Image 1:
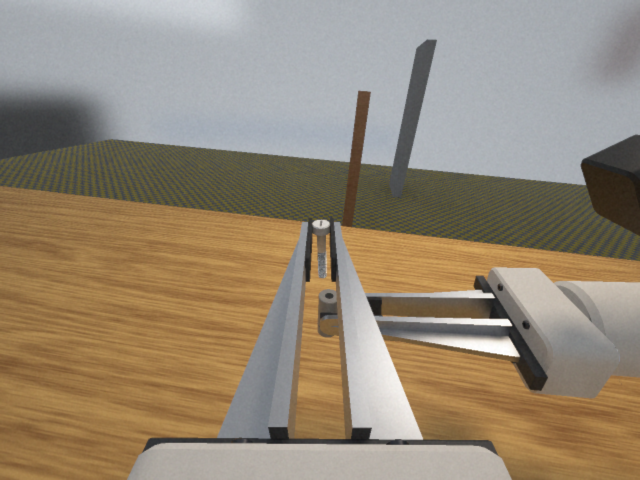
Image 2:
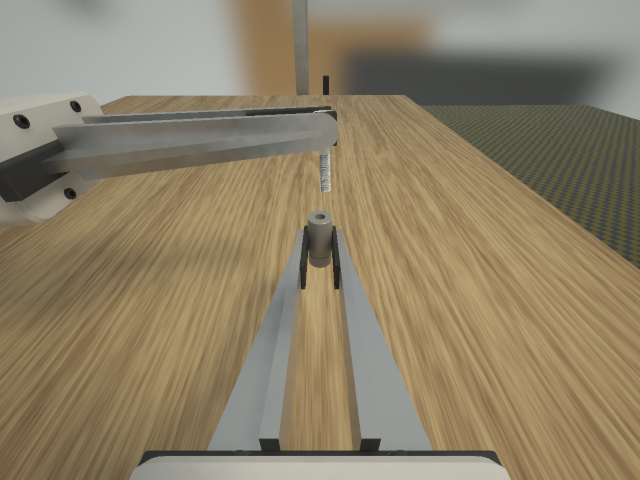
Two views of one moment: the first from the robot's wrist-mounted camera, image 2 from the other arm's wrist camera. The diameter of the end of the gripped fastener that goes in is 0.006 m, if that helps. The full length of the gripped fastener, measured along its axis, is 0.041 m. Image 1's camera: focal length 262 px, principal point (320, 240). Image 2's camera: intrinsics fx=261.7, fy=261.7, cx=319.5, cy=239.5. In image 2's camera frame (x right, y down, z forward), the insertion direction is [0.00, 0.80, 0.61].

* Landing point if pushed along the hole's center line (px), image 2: (325, 211)
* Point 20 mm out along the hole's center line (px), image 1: (330, 273)
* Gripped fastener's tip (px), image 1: (322, 275)
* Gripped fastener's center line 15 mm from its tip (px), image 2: (324, 164)
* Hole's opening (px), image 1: (329, 295)
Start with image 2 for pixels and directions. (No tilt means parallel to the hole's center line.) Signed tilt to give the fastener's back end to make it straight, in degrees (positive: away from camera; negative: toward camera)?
-3°
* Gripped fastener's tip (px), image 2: (325, 190)
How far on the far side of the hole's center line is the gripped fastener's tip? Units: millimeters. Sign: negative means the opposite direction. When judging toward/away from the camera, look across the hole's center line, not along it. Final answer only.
5.8
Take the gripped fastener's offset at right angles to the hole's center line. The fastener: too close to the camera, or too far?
Too far
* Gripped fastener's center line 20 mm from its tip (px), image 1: (321, 252)
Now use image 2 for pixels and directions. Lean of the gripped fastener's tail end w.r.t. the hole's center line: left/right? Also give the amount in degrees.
Left, 2°
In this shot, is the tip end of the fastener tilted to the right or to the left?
It's tilted to the right.
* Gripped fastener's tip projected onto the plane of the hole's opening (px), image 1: (321, 291)
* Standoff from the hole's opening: 14.4 mm
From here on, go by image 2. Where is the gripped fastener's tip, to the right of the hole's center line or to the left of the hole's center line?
Right
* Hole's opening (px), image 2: (320, 216)
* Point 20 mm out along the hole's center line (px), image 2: (320, 185)
